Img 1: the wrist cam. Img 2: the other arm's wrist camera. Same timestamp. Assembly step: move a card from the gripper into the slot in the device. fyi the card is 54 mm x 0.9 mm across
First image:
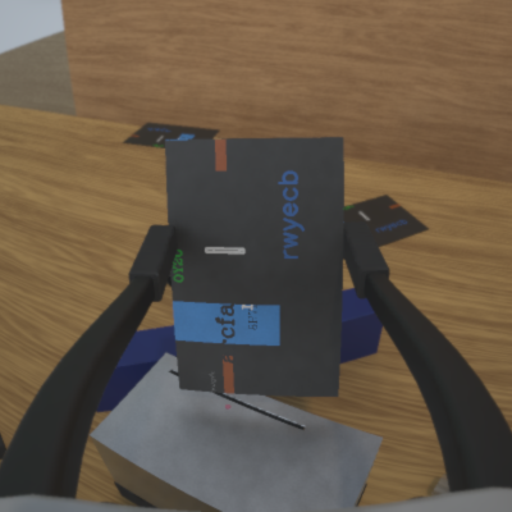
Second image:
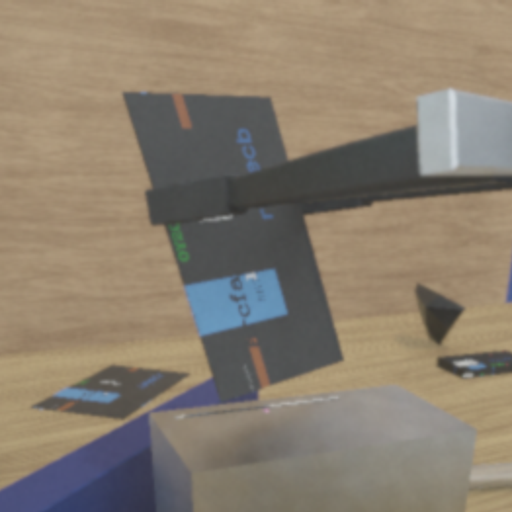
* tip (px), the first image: (257, 394)
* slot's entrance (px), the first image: (233, 399)
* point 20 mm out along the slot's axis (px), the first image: (230, 365)
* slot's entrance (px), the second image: (261, 407)
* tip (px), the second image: (287, 380)
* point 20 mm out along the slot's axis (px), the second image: (261, 344)
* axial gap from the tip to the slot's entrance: 7.6 mm
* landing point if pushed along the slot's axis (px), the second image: (287, 402)
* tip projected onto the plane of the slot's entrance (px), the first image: (258, 406)
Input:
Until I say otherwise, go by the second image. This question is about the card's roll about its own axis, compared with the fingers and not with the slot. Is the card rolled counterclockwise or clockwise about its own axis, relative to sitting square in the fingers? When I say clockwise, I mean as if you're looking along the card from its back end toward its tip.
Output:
clockwise
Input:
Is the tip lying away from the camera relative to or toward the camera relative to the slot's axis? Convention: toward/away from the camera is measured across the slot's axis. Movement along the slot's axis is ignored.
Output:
away
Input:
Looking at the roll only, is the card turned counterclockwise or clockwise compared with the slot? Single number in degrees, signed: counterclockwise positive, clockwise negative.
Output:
21
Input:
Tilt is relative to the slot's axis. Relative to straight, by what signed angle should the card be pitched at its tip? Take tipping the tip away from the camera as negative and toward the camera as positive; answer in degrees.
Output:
-15°
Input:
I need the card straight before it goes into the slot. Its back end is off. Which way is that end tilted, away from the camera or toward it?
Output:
Away from the camera.
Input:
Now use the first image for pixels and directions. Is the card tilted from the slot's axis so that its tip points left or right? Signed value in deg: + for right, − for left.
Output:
-1
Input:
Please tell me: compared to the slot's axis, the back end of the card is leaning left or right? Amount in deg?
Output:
1° right
